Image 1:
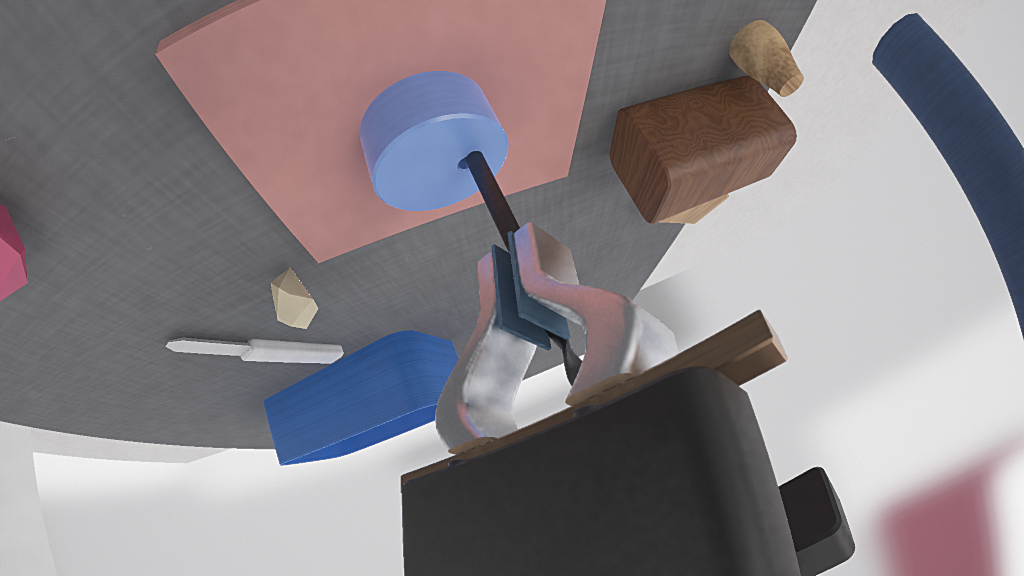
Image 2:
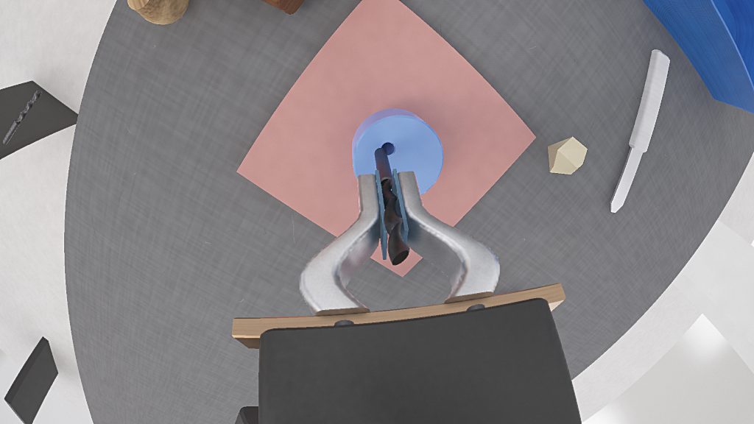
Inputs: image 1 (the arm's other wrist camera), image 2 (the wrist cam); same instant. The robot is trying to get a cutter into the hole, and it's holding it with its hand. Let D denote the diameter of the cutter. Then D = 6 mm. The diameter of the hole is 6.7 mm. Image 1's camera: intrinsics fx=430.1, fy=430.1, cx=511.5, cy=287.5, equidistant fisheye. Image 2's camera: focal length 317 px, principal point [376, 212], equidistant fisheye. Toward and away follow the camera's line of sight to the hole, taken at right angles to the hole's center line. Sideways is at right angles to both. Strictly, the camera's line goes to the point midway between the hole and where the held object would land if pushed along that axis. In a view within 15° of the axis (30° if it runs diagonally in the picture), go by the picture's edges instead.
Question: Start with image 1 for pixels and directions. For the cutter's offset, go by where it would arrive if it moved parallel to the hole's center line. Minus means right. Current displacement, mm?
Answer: -2.5 mm
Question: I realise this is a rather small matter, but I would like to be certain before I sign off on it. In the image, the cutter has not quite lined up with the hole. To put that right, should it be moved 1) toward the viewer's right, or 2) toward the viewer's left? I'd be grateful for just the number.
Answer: 2
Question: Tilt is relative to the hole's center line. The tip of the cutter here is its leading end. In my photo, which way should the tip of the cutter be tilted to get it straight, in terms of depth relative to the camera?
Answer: Toward the camera
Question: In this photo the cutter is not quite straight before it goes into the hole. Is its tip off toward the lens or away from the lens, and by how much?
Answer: Away from the lens, 3°
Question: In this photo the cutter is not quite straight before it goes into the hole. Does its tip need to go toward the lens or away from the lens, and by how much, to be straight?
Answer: Toward the lens, 3°
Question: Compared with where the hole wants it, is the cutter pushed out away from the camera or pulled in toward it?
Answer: Pulled in
